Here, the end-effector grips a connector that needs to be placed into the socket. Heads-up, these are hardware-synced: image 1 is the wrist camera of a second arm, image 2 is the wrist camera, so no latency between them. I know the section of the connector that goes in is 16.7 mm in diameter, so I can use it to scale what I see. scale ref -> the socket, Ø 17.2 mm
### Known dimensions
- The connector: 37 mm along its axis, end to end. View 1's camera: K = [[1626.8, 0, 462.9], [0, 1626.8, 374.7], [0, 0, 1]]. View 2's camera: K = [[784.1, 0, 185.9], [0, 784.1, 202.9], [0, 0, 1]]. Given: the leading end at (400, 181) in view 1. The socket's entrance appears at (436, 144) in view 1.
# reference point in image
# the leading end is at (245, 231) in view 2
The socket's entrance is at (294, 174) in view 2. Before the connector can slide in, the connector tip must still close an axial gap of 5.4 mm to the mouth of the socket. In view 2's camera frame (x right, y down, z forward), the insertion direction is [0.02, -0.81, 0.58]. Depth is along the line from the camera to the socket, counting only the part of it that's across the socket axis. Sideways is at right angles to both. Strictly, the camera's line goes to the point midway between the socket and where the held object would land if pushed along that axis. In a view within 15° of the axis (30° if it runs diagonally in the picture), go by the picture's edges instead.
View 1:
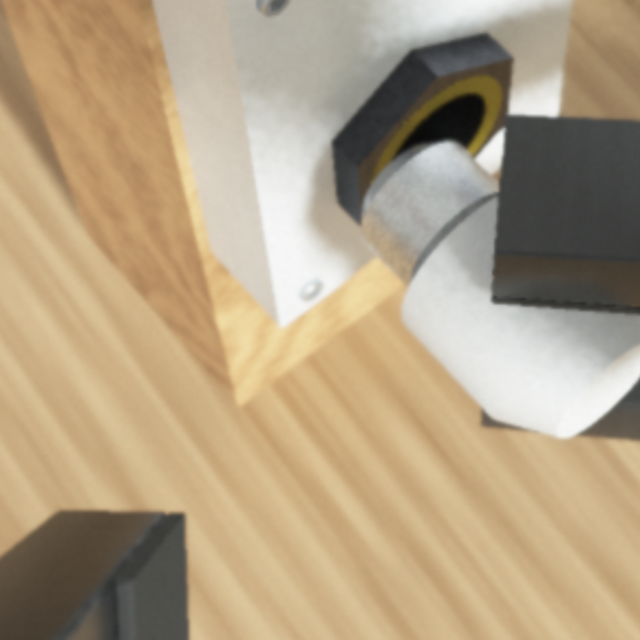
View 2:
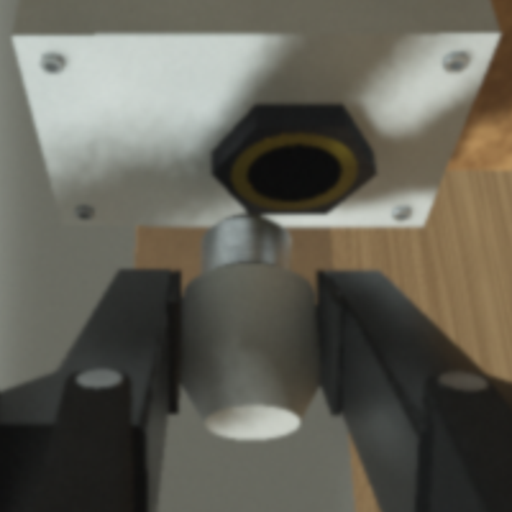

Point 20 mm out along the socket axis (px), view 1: (540, 247)
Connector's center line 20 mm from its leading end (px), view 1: (509, 292)
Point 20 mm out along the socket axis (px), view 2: (301, 270)
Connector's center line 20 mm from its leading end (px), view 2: (249, 328)
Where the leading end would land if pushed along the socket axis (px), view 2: (245, 208)
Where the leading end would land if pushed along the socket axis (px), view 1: (372, 153)

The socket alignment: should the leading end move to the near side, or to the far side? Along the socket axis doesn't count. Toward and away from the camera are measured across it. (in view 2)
Near side

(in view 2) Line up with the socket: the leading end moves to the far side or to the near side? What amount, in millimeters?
10 mm to the near side
